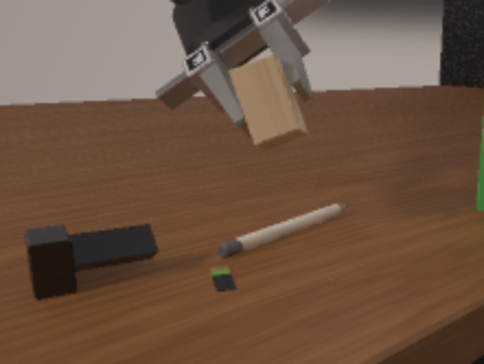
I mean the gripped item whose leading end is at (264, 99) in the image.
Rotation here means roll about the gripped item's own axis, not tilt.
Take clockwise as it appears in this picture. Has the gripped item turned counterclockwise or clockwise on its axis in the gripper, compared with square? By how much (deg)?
14 deg clockwise
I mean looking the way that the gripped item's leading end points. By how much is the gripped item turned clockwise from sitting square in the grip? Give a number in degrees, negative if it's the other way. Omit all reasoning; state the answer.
-14
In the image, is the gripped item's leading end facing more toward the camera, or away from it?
Toward
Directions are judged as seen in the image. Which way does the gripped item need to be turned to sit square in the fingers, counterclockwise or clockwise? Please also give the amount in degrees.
14 deg counterclockwise
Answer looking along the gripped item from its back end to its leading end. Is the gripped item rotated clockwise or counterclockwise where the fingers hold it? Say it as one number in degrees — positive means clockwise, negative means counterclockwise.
-14
